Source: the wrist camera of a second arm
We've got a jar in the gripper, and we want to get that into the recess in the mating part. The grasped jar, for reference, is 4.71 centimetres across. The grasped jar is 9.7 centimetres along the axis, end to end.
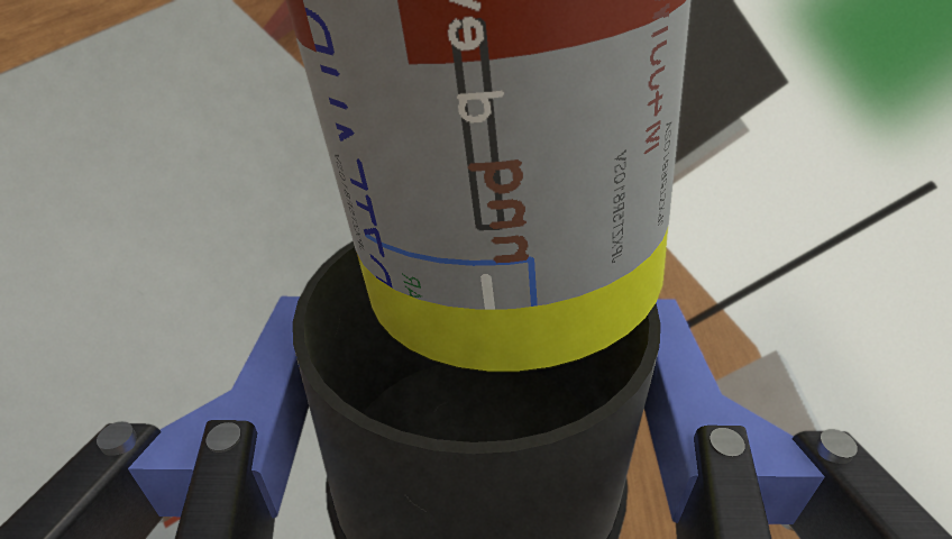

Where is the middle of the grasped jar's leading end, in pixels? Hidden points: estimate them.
[513, 274]
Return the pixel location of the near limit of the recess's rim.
[468, 441]
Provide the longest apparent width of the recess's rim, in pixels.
343
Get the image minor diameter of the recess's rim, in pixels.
227
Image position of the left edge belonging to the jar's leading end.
[386, 282]
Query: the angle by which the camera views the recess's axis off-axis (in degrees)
50
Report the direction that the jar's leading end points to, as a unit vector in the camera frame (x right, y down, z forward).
[0.11, 0.80, 0.59]
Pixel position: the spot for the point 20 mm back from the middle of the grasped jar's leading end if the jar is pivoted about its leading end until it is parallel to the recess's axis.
[518, 164]
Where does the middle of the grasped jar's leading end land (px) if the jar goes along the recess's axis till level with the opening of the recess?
[512, 290]
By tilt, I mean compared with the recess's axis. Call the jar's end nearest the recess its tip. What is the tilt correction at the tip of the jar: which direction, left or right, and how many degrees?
Left, 6°
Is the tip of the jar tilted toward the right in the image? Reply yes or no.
yes
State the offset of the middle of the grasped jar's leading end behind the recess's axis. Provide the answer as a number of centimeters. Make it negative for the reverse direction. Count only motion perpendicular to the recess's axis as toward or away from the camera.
0.32
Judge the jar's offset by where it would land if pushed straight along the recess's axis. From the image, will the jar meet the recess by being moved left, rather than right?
Yes
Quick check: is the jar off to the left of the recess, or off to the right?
It's off to the right.
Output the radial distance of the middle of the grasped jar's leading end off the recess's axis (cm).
0.68
